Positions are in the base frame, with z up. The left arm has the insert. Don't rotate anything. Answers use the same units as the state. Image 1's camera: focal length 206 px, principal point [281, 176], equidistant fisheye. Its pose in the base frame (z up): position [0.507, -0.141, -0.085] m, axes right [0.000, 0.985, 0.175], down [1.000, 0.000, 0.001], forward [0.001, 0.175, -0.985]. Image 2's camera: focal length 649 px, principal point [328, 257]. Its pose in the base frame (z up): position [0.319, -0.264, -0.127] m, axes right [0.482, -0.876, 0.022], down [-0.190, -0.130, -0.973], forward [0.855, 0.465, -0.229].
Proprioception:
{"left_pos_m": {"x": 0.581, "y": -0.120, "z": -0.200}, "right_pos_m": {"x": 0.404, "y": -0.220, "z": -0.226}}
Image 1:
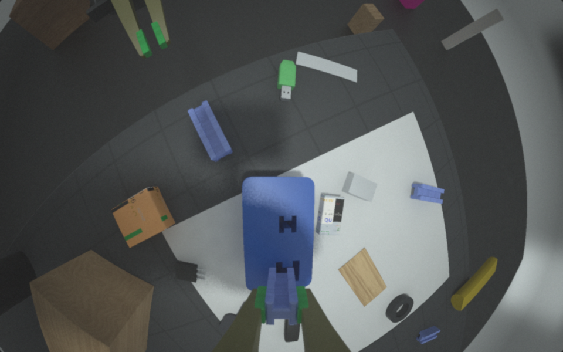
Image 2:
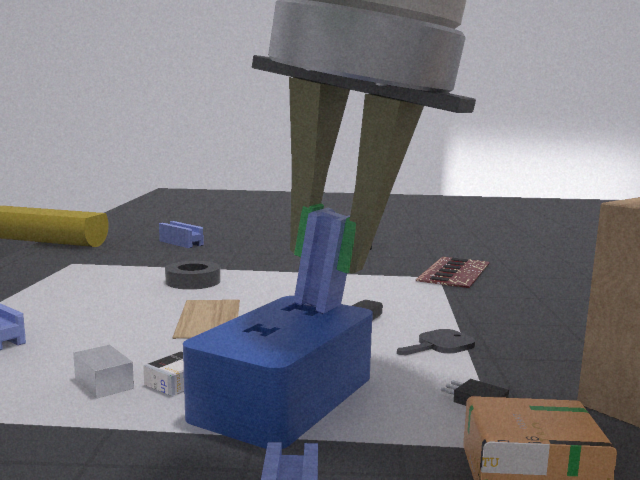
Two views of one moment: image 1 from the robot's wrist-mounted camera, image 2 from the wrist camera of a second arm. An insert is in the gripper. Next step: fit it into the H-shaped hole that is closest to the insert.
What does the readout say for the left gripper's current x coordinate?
0.581
